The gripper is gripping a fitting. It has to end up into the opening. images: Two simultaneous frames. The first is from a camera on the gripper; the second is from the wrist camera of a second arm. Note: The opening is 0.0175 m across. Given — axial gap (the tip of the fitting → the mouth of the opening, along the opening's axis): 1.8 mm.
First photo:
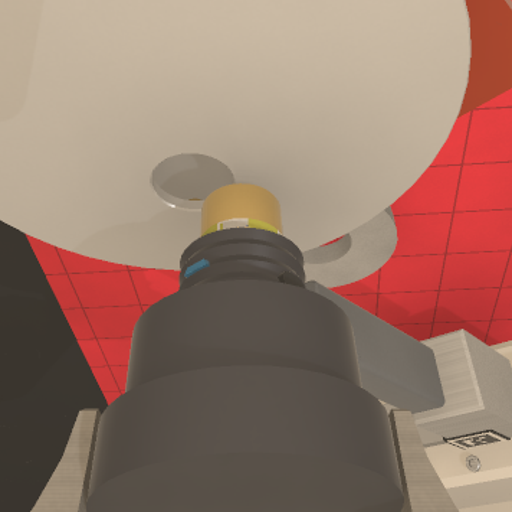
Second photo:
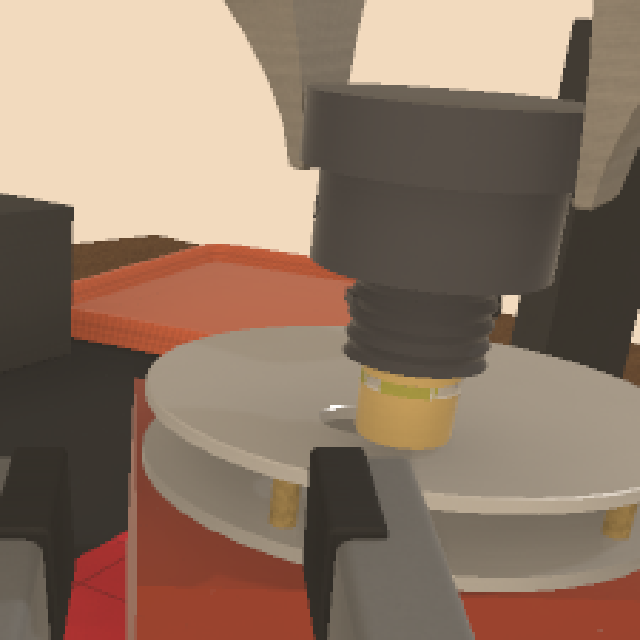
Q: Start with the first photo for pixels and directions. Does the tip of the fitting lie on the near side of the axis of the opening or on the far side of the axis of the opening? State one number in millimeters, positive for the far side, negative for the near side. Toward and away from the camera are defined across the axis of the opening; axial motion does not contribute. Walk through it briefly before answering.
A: The first photo: tip at (241, 208), opening at (192, 183)
The second photo: tip at (402, 432), opening at (366, 420)
Let g be the gap along the axis, d the offset away from the first photo's camera, and s the offset to the right in the first photo
s ≈ 10.6 mm
In the first photo it looks 4.5 mm out along the axis: 0.75 g + 0.66 d - 0.03 s = 4.5
In the second photo it looks -1.4 mm out along the axis: 0.95 g - 0.27 d - 0.16 s = -1.4
Solving: g = 1.8 mm, d = 5.3 mm
Final answer: 5.3
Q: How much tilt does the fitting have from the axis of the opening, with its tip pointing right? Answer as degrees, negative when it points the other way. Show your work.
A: Tip at (241, 208)
50 mm back along its center line: (244, 467)
If it were straight, that would be at (239, 464)
The difference has a component of 5.7 px right
At about 6.45 px/mm, that's 5.7 / 6.45 = 0.9 mm
Its back end leans asin(0.9 / 50) = 1° that way, so its tip points left
Final answer: -1
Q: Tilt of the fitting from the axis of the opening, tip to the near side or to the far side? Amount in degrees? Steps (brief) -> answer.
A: If it were straight, the fitting would be seen about 50° from end-on
It's seen about 52° from end-on
Its back end leans 52 - 50 = 2° to the far side, so its tip points to the near side
Final answer: 2° to the near side
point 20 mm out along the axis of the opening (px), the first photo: (185, 264)
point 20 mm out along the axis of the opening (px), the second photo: (381, 315)
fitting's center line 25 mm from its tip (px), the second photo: (424, 294)
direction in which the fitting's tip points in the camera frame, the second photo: [-0.06, 0.90, 0.44]
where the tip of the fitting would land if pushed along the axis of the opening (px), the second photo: (400, 441)
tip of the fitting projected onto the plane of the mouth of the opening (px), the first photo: (241, 201)
